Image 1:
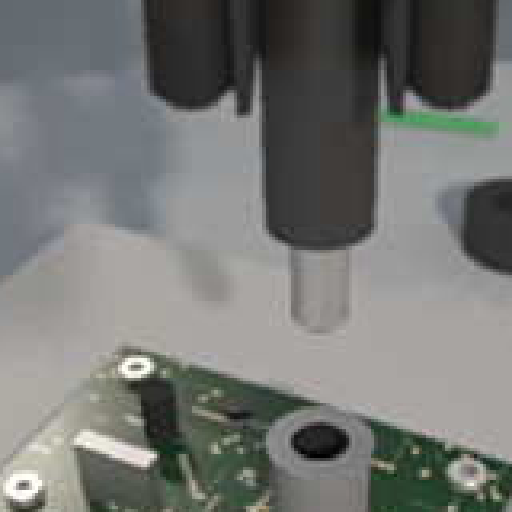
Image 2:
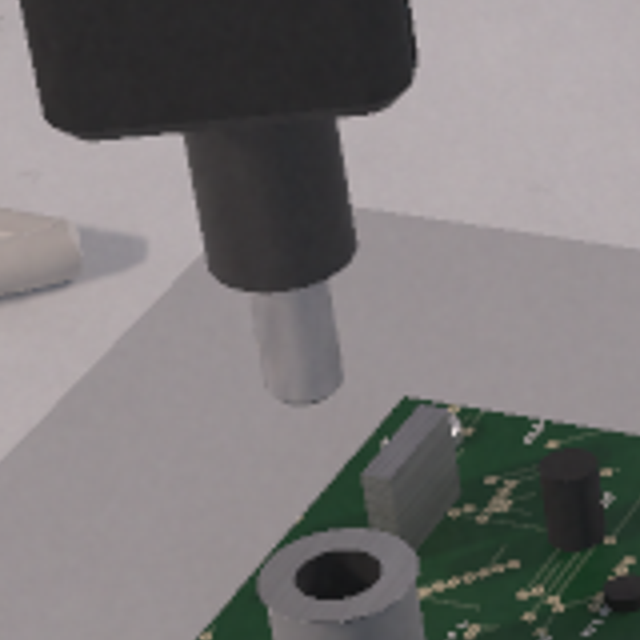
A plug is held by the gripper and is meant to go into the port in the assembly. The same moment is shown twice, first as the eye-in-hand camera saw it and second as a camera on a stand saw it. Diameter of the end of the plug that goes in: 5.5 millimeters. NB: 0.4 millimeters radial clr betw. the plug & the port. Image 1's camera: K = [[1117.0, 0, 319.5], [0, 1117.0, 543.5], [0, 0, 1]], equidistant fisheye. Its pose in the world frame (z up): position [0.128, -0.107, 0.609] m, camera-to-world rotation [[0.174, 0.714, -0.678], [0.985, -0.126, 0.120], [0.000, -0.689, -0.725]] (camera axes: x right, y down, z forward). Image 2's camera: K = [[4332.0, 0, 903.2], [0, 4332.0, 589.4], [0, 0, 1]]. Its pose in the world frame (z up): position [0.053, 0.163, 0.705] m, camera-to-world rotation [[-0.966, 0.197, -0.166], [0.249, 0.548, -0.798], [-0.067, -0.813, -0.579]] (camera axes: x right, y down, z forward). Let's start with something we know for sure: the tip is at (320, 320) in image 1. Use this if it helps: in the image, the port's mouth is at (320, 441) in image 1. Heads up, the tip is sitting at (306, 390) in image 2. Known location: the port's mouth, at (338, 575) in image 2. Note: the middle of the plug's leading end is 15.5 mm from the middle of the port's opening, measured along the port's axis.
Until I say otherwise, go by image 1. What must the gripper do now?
It's lined up and straight, so guide it straight in.
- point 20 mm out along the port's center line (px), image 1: (320, 282)
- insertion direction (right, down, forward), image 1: [0.00, 0.69, 0.73]
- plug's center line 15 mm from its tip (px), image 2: (273, 201)
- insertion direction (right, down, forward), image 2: [0.07, 0.81, 0.58]
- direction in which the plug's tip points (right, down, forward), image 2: [0.07, 0.81, 0.58]
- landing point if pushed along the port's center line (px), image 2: (338, 575)
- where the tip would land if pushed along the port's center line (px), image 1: (320, 441)
